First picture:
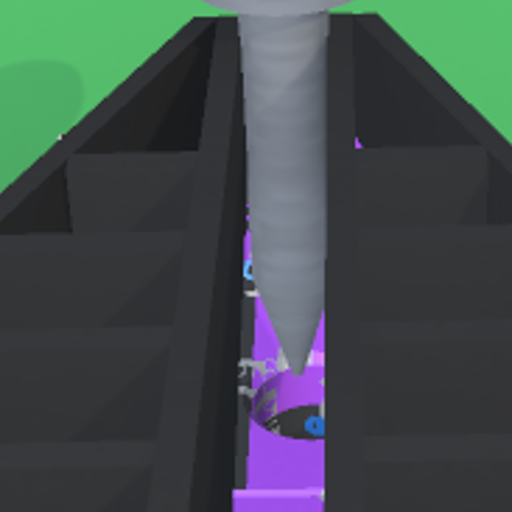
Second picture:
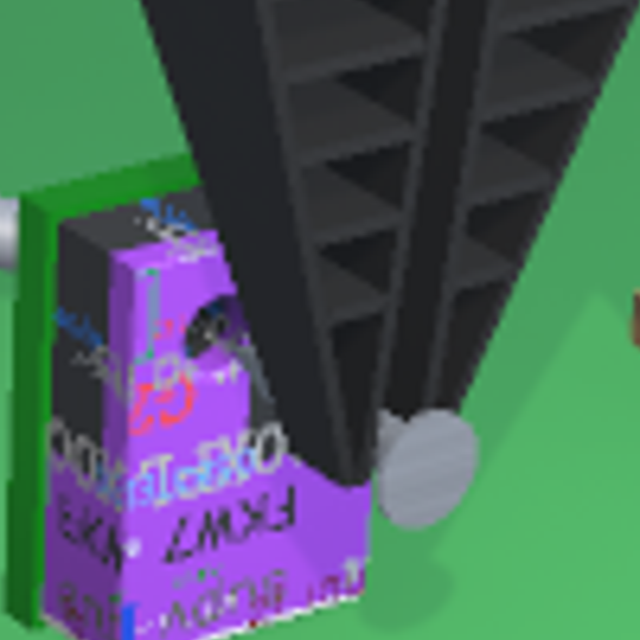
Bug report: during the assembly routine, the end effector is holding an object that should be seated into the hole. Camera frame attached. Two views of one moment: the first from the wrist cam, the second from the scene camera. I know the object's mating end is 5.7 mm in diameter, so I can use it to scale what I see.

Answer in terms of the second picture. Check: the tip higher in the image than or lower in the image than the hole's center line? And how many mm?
lower, 0.1 mm

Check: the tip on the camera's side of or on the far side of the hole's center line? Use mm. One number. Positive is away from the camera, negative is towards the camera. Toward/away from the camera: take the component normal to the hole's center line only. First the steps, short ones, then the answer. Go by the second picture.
The second picture: tip at (234, 348), hole at (219, 337)
The first picture: tip at (297, 372), hole at (312, 394)
Let g be the gap along the axis, d the offset away from the second picture's camera, and s the offset downward in the second picture
s ≈ 0.1 mm
In the second picture it looks 1.9 mm out along the axis: 0.7 g + 0.71 d = 1.9
In the first picture it looks -1.0 mm across the axis (right is positive): -0.78 d + 0.63 s = -1.0
Solving: g = 1.3 mm, d = 1.4 mm
Answer: +1.4

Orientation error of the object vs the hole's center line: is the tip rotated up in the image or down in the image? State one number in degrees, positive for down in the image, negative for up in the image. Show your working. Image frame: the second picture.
Tip at (234, 348)
30 mm back along its center line: (413, 461)
If it were straight, that would be at (413, 461)
The difference has a component of 0.0 px down in the image
At about 10.01 px/mm, that's 0.0 / 10.01 = 0.0 mm
Its rear end leans asin(0.0 / 30) = 0° that way
Answer: 0

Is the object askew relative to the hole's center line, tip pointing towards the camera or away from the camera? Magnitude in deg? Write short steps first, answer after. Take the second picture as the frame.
Tip at (234, 348)
30 mm back along its center line: (413, 461)
If it were straight, that would be at (413, 461)
The difference has a component of 0.0 px towards the camera
At about 6.84 px/mm, that's 0.0 / 6.84 = 0.0 mm
Its rear end leans asin(0.0 / 30) = 0° that way
Answer: 0 deg
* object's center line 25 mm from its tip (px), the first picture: (285, 60)
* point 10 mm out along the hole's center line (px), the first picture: (308, 278)
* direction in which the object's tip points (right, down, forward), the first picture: [0.02, 0.85, 0.52]
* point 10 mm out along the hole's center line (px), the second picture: (278, 374)
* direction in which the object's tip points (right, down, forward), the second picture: [-0.63, -0.44, 0.64]
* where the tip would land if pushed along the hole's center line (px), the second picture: (227, 343)
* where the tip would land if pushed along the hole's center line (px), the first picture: (298, 386)

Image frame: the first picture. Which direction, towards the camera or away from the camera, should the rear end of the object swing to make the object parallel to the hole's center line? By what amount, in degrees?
0 deg
